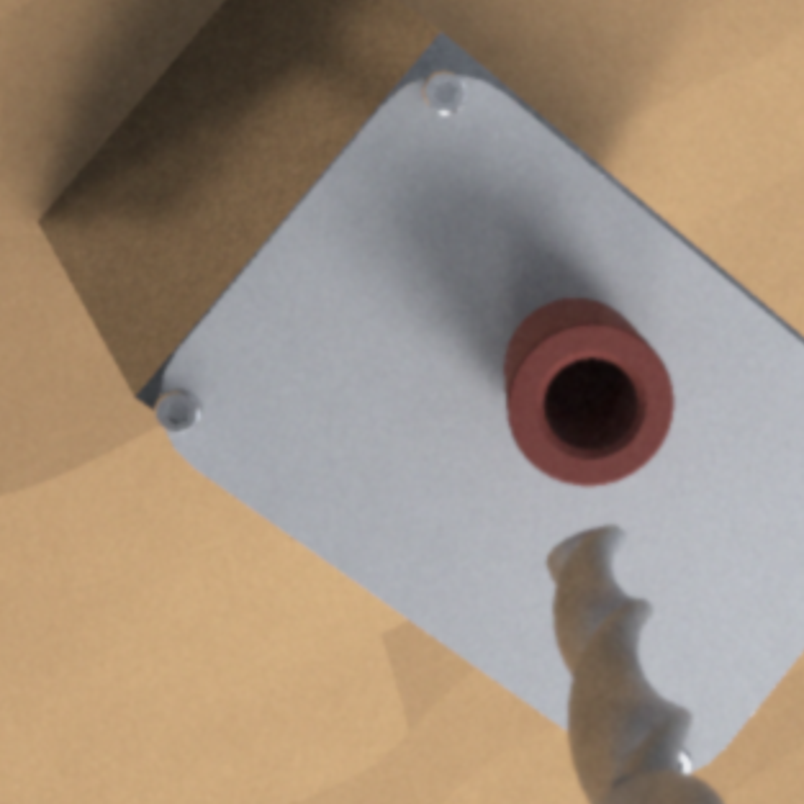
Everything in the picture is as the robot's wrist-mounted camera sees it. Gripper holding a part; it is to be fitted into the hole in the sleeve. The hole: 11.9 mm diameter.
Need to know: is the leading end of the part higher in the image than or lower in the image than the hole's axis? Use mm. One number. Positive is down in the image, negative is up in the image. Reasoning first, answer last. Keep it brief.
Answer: Leading end at (586, 549), hole at (591, 405)
Gap along the axis ≈ 22.3 mm
Pushed straight in, it lands at (573, 495)
Its miss has a component of 89.5 px down in the image
Scale that way ≈ 7.81 px/mm
Offset = 89.5 / 7.81 = 11.5 mm
=> 11.5
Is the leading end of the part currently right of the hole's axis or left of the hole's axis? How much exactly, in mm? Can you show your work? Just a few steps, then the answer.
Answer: Leading end at (586, 549), hole at (591, 405)
Gap along the axis ≈ 22.3 mm
Pushed straight in, it lands at (573, 495)
Its miss has a component of 20.0 px left
Scale that way ≈ 8.01 px/mm
Offset = 20.0 / 8.01 = 2.5 mm
=> Left, 2.5 mm
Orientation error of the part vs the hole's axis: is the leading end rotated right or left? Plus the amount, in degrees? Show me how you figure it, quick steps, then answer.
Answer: Leading end at (586, 549)
50 mm back along its center line: (639, 764)
If it were straight, that would be at (641, 766)
The difference has a component of 2.5 px left
At about 14.45 px/mm, that's 2.5 / 14.45 = 0.2 mm
Its rear end leans asin(0.2 / 50) = 0° that way
=> 0 degrees
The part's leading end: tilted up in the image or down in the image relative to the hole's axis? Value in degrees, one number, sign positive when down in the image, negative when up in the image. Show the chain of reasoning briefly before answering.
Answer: Leading end at (586, 549)
50 mm back along its center line: (639, 764)
If it were straight, that would be at (641, 766)
The difference has a component of 2.1 px up in the image
At about 13.72 px/mm, that's 2.1 / 13.72 = 0.2 mm
Its rear end leans asin(0.2 / 50) = 0° that way
=> 0
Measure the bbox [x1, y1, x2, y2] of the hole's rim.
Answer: [543, 358, 638, 451]
